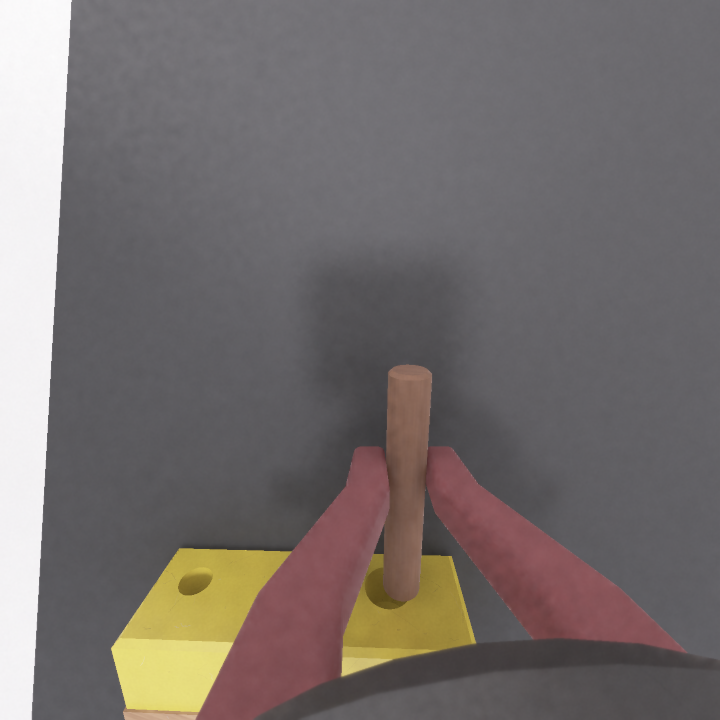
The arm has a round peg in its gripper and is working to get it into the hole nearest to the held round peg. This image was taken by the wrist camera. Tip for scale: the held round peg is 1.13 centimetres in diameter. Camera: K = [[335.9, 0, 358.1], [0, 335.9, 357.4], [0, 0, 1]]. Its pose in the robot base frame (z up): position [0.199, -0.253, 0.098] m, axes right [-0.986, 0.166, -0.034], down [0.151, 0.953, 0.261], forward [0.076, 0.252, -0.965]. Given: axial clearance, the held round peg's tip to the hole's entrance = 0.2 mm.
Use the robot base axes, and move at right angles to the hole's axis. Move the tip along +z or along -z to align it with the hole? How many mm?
+z, 0.1 mm

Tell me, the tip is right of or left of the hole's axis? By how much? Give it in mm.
right, 4.1 mm

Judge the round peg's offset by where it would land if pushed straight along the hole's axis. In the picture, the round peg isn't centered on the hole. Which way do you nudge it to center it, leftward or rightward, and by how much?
Leftward, 4.1 mm

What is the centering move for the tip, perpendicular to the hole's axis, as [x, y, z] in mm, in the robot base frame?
[4.1, -0.7, 0.1]

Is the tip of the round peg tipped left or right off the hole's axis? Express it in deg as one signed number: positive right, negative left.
0.0

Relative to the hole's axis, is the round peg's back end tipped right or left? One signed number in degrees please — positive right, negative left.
0.0
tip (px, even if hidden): (401, 586)
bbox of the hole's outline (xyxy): [365, 567, 410, 609]
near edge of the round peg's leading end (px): (400, 600)
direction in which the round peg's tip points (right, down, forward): [0.00, 0.97, 0.26]
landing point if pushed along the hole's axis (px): (400, 587)
